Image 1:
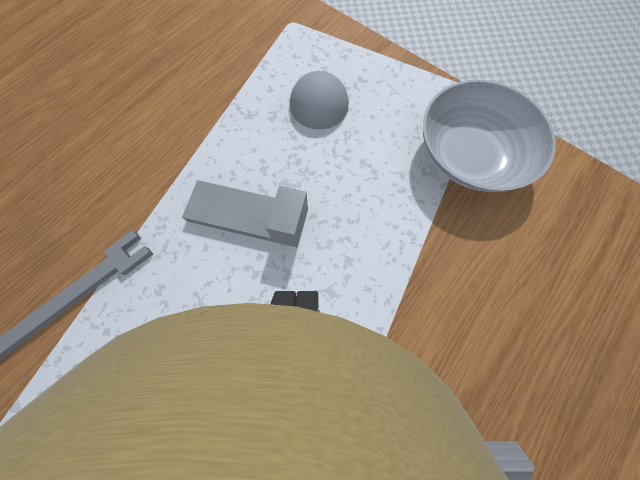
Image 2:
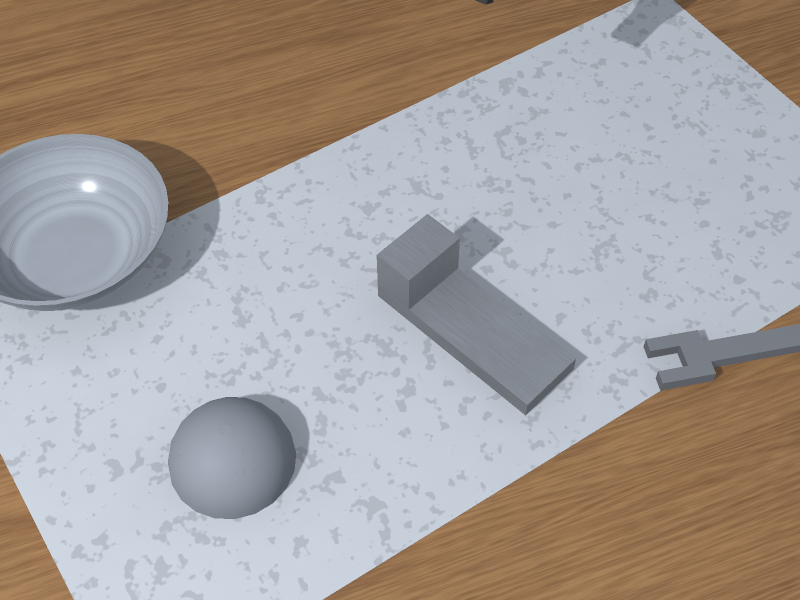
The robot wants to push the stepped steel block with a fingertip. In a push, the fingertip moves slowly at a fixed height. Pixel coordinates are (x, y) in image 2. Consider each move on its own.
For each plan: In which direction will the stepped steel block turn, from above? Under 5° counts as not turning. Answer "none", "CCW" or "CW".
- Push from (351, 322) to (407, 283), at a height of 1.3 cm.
CW
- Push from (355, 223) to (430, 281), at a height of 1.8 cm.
none
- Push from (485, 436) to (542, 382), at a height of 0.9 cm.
CCW
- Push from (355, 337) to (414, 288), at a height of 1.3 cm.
CW
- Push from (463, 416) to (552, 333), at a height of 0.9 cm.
CCW
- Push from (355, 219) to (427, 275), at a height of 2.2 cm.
none
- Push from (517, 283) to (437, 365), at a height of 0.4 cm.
CW
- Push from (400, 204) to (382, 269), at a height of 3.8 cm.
CCW
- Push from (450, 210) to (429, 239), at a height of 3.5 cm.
CCW
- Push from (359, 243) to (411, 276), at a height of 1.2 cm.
none
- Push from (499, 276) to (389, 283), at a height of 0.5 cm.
CCW
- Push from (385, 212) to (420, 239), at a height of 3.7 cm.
none
